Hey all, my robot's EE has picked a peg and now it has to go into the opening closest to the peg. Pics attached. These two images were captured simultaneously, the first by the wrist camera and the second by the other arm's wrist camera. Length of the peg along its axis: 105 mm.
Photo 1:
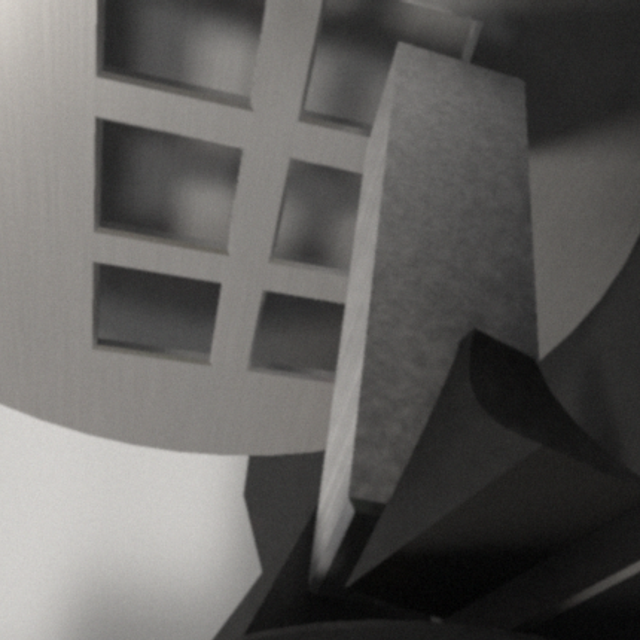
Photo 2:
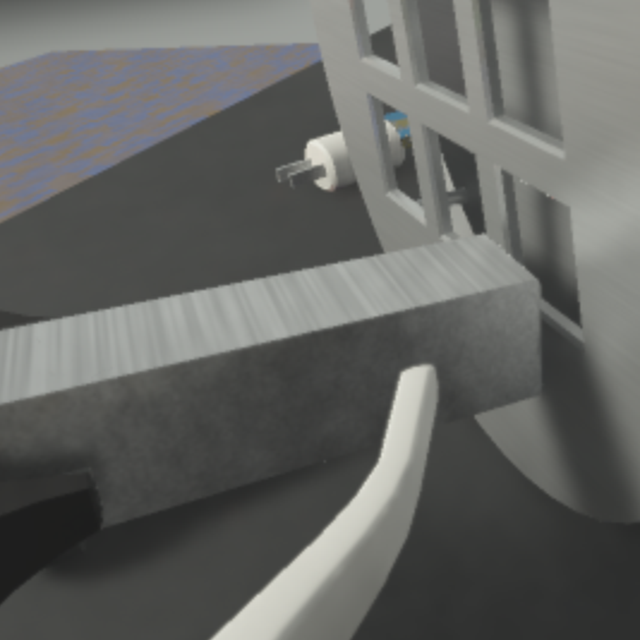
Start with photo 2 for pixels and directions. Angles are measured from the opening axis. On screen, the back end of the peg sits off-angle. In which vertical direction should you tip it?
Down

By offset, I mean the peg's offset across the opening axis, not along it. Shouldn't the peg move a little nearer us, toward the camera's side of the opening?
Yes

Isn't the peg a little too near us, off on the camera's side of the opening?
No

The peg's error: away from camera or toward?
Away from the camera.

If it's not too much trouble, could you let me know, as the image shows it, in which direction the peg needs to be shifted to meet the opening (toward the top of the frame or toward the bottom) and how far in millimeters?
Toward the top of the frame, 9 mm

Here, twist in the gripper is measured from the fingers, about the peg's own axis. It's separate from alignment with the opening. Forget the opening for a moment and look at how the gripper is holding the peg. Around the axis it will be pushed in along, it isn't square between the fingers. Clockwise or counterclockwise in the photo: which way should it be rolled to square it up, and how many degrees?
clockwise, 17 degrees
